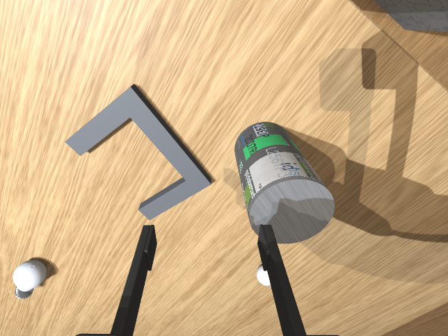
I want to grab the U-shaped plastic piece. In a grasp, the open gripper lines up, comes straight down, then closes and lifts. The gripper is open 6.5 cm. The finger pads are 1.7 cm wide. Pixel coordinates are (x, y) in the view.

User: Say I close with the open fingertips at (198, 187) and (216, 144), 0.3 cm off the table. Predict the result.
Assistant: A finger hits the U-shaped plastic piece on the way in.
